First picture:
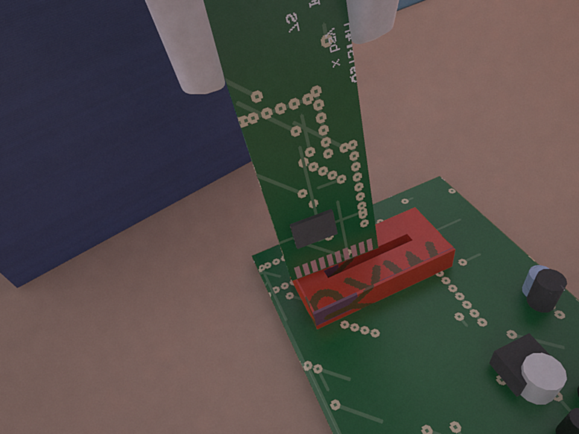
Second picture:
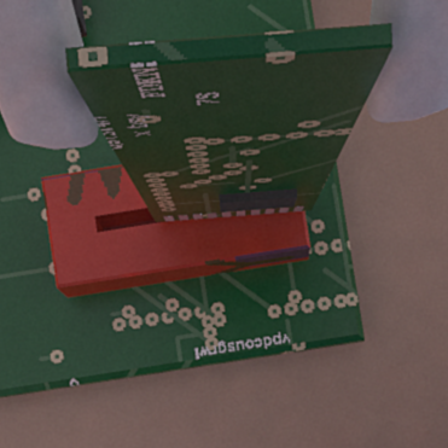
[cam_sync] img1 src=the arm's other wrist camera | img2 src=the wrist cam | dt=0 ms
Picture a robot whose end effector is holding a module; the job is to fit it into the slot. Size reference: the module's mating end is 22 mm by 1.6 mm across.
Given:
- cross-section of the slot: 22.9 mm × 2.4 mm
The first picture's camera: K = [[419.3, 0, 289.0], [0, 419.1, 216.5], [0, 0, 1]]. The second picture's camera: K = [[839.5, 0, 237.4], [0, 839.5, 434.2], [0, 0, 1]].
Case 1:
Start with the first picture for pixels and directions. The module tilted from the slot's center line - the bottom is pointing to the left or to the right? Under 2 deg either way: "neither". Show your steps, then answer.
Bottom at (334, 262)
50 mm back along its center line: (286, 52)
If it were straight, that would be at (307, 64)
The difference has a component of 21.8 px to the left
At about 6.31 px/mm, that's 21.8 / 6.31 = 3.5 mm
Its top leans asin(3.5 / 50) = 4° that way, so its bottom points to the right
=> Right
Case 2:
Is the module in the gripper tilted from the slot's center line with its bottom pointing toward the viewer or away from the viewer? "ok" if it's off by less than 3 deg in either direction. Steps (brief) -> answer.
If it were straight, the module would be seen about 37° from end-on
It's seen about 44° from end-on
Its top leans 44 - 37 = 7° away from the viewer, so its bottom points toward the viewer
=> Toward
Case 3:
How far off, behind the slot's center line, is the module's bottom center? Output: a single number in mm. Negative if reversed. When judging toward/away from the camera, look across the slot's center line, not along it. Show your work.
The first picture: bottom at (334, 262), slot at (368, 255)
The second picture: bottom at (233, 210), slot at (174, 211)
Let g be the gap along the axis, d the offset away from the first picture's camera, and s the offset to the right in the first picture
s ≈ -8.2 mm
In the first picture it looks -1.6 mm out along the axis: 0.62 g + 0.79 d + 0.05 s = -1.6
In the second picture it looks -2.6 mm out along the axis: 0.31 g - 0.77 d + 0.55 s = -2.6
Solving: g = 0.8 mm, d = -2.2 mm
=> -2.2
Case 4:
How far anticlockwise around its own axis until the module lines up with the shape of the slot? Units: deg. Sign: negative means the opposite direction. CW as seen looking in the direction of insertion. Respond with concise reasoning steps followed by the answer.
Across its bottom, its midline runs from (291, 279) to (377, 246)
Matched to the slot, that would run from (292, 281) to (375, 244)
So it's rolled about 5° clockwise
=> 5
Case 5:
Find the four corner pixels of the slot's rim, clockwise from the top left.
(323, 270), (407, 233), (412, 240), (328, 278)
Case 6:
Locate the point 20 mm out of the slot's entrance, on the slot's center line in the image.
(366, 195)
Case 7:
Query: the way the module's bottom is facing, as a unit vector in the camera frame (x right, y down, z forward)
[0.22, 0.76, 0.62]
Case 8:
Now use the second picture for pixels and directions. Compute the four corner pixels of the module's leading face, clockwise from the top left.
(155, 210), (310, 199), (311, 210), (156, 222)
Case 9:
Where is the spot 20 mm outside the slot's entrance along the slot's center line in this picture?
(156, 160)
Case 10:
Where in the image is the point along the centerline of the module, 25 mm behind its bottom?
(232, 171)
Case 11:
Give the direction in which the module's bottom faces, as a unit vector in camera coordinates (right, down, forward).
[0.00, -0.09, 1.00]
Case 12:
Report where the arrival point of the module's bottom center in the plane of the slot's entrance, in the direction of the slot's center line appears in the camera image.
(233, 212)
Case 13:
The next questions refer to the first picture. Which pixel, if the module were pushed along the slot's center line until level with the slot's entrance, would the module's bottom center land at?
(334, 264)
